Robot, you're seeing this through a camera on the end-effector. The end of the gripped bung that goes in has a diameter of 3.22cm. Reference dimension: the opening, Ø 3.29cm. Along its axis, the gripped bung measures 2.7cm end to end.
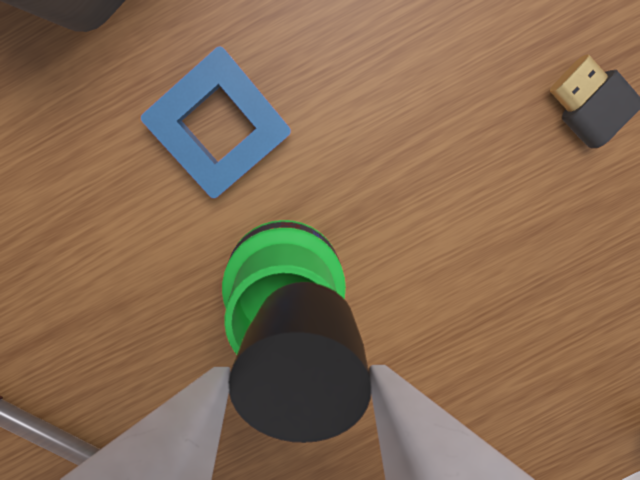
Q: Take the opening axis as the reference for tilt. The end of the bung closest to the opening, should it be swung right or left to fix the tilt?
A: It should be swung left.

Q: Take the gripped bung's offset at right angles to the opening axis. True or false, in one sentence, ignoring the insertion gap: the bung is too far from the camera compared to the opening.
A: False, it is not too far from the camera.

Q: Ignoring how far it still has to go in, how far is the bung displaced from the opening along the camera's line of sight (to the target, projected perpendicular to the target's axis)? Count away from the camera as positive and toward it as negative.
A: -5 mm

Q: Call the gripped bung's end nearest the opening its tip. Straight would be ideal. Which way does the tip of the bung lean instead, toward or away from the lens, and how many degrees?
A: Toward the lens, 13°

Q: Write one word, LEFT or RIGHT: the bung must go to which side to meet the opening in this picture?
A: LEFT

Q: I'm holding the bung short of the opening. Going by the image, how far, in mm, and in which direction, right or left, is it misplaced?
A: 6 mm, right
